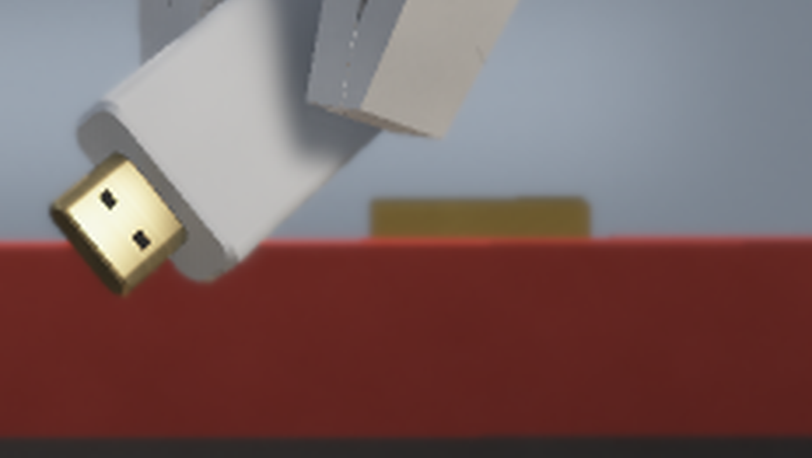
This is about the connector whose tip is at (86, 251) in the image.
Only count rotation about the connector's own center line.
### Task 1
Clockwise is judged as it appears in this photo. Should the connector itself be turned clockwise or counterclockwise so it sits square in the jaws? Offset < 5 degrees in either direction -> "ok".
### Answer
clockwise
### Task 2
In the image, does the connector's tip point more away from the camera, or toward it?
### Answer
toward
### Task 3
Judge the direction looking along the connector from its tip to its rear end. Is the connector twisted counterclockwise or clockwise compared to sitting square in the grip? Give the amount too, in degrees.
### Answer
counterclockwise, 31.3 degrees
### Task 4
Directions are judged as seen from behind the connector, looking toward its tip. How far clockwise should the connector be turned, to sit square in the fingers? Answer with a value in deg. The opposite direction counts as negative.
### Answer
-31.3
